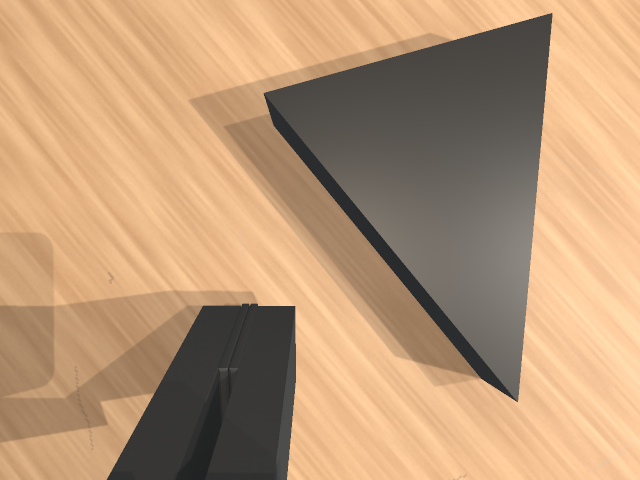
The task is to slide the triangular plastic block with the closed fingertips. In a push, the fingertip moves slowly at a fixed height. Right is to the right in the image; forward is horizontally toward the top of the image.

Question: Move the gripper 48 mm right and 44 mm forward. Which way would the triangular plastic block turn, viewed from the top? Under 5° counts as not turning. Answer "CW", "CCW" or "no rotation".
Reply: no rotation

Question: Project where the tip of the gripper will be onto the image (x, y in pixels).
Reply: (430, 173)

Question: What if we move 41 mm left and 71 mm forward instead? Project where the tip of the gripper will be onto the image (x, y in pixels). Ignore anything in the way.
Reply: (106, 76)

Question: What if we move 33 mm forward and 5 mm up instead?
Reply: (250, 210)

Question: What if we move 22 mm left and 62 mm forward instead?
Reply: (174, 109)
